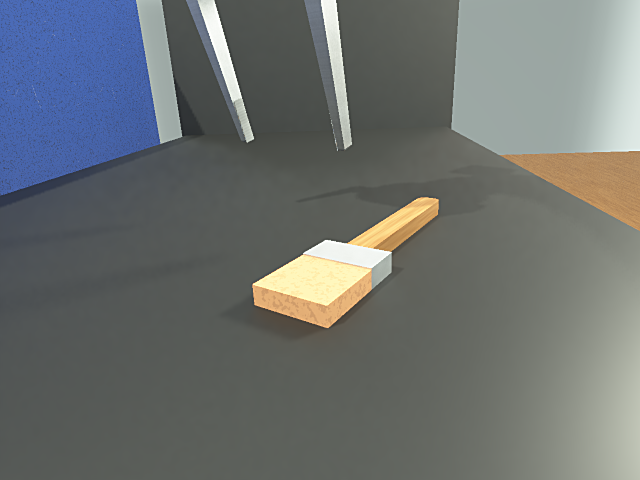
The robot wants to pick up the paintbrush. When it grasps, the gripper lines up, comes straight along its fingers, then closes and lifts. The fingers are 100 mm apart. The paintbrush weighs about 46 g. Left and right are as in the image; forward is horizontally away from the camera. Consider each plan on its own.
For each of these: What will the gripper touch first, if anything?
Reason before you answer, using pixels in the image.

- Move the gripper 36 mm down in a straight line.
Path of the gripper's tip: (291, 144) to (294, 189)
Height above the table: 64 mm to 28 mm
Nothing is in the way.
Answer: Nothing

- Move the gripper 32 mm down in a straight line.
Path of the gripper's tip: (291, 144) to (294, 184)
Height above the table: 64 mm to 31 mm
Nothing is in the way.
Answer: Nothing

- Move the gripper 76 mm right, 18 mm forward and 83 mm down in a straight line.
Path of the gripper's tip: (291, 144) to (383, 232)
Height above the table: 64 mm to -19 mm
After 70 mm, a finger hits the paintbrush at (399, 212).
Answer: The paintbrush

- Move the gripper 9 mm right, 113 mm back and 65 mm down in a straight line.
Path of the gripper's tip: (291, 144) to (301, 281)
Height above the table: 64 mm to -1 mm
After 100 mm, a finger hits the paintbrush at (358, 264).
Answer: The paintbrush

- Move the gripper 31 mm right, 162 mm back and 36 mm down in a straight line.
Path of the gripper's tip: (291, 144) to (343, 270)
Height above the table: 64 mm to 28 mm
Nothing is in the way.
Answer: Nothing
